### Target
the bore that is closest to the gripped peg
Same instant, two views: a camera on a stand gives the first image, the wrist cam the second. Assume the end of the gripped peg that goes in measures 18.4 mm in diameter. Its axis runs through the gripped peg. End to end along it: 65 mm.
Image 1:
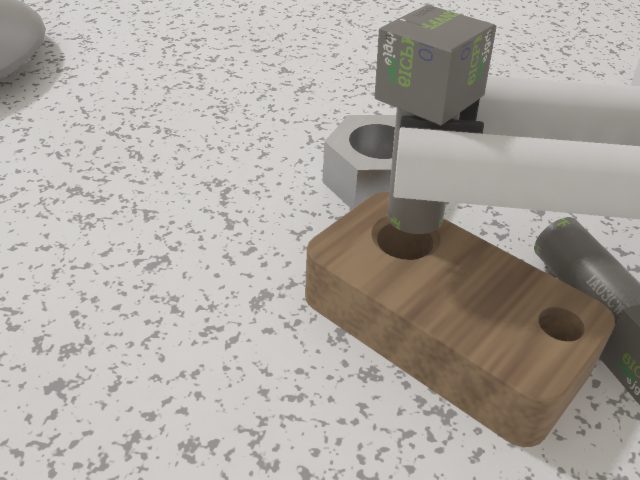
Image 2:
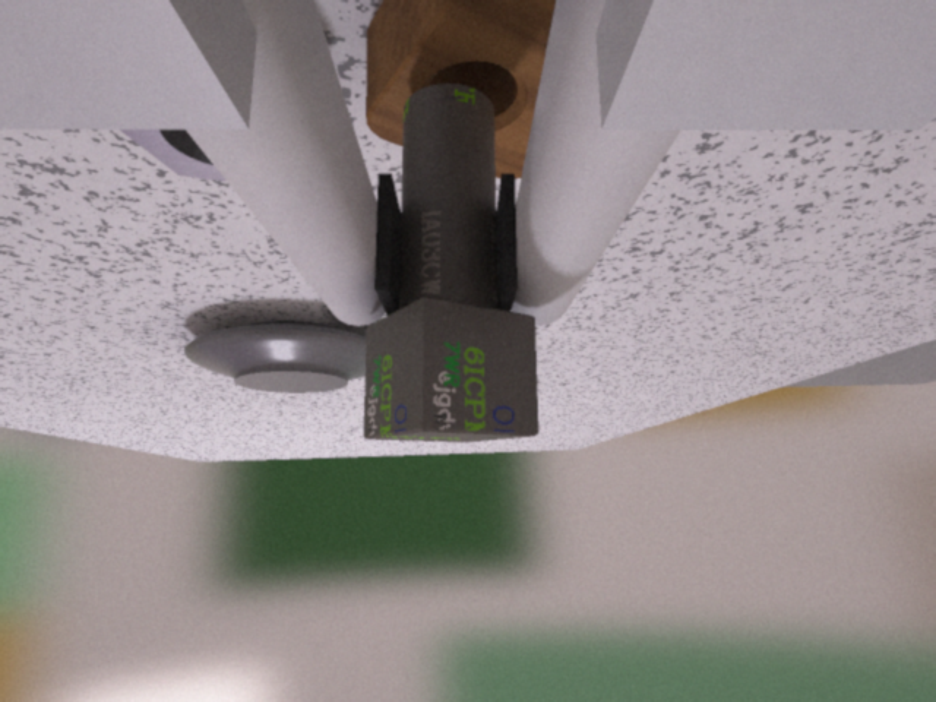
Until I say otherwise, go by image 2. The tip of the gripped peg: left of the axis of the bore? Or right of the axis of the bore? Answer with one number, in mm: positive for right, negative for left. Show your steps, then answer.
Leading end at (449, 114), bore at (473, 101)
Gap along the axis ≈ 4.5 mm
Pushed straight in, it lands at (448, 94)
Its miss has a component of 24.5 px left
Scale that way ≈ 4.85 px/mm
Offset = 24.5 / 4.85 = 5.1 mm
=> -5.1

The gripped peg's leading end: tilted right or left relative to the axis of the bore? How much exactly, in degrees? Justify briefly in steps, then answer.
Leading end at (449, 114)
50 mm back along its center line: (448, 356)
If it were straight, that would be at (457, 353)
The difference has a component of 9.4 px left
At about 5.49 px/mm, that's 9.4 / 5.49 = 1.7 mm
Its rear end leans asin(1.7 / 50) = 2° that way, so its leading end points right
=> 2 degrees right

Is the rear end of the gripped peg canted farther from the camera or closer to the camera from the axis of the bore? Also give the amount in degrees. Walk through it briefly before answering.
If it were straight, the gripped peg would be seen about 53° from end-on
It's seen about 55° from end-on
Its rear end leans 55 - 53 = 2° farther from the camera, so its leading end points closer to the camera
=> 2 degrees farther

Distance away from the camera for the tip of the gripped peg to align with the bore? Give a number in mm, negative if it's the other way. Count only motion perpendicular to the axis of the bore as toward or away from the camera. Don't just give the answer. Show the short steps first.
Image 2: leading end at (449, 114), bore at (473, 101)
Image 1: leading end at (415, 216), bore at (405, 235)
Let g be the gap along the axis, d the offset away from image 2's camera, and s the offset to the right in image 2
s ≈ -5.0 mm
In image 2 it looks 2.0 mm out along the axis: 0.79 g + 0.62 d + 0.02 s = 2.0
In image 1 it looks 2.0 mm across the axis (right is positive): -1.0 d + 0.08 s = 2.0
Solving: g = 4.5 mm, d = -2.4 mm
=> 2.4
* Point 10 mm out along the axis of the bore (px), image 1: (409, 212)
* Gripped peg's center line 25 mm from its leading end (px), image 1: (423, 151)
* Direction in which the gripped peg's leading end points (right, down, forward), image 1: [-0.01, 0.77, 0.64]
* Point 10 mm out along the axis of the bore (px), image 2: (475, 143)
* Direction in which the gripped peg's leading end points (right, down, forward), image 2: [0.00, -0.98, 0.21]
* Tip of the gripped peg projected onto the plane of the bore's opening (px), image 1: (413, 226)
